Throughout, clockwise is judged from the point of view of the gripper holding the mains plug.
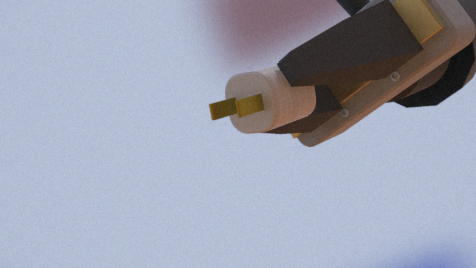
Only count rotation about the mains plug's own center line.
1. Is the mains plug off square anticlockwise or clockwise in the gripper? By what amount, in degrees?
27 degrees anticlockwise
